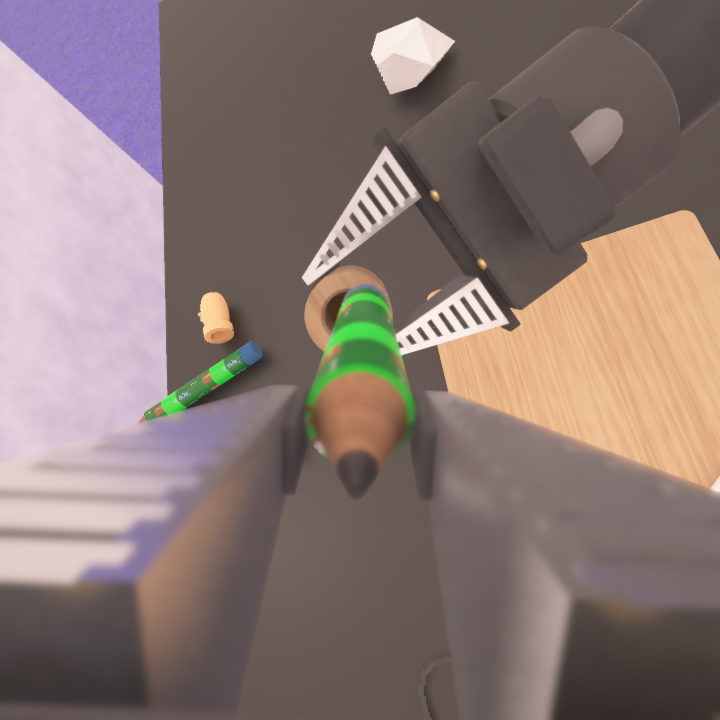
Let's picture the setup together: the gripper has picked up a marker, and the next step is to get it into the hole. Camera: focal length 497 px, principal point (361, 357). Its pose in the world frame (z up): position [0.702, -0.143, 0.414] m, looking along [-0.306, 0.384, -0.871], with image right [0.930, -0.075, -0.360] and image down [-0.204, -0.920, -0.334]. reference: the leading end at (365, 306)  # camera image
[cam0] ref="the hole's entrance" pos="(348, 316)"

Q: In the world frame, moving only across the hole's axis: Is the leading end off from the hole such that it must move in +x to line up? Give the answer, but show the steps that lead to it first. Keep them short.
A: Move right ≈ -6.8 mm, along [0.93, -0.08, -0.35]
Move down in the image ≈ 4.3 mm, along [-0.27, -0.80, -0.54]
x: -6.8 × 0.93 + 4.3 × -0.27 = -7.5 mm
So: No

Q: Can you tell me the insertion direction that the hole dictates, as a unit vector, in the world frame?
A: [-0.24, 0.60, -0.77]

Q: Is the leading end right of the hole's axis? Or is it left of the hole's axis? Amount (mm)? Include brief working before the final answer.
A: Leading end at (365, 306), hole at (348, 316)
Gap along the axis ≈ 1.9 mm
Pushed straight in, it lands at (365, 306)
Its miss has a component of 16.6 px right
Scale that way ≈ 2.44 px/mm
Offset = 16.6 / 2.44 = 6.8 mm
So: Right, 6.8 mm

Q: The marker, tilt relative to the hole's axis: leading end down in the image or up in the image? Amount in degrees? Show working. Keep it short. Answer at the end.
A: Leading end at (365, 306)
50 mm back along its center line: (363, 330)
If it were straight, that would be at (364, 330)
The difference has a component of 0.2 px down in the image
At about 3.19 px/mm, that's 0.2 / 3.19 = 0.1 mm
Its back end leans asin(0.1 / 50) = 0° that way
So: 0 deg

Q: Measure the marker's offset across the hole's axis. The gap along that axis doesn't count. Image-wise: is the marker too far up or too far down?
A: Too far up

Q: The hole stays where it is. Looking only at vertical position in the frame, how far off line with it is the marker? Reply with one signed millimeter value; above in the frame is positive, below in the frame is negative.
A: +4.3 mm

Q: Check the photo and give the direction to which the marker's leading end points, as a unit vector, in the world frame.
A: [-0.23, 0.60, -0.77]

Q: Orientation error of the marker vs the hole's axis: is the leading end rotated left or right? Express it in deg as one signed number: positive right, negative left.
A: 0
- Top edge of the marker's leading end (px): (365, 286)
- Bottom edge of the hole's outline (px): (348, 340)
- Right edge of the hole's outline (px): (372, 316)
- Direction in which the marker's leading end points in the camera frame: [0.01, -0.25, 0.97]
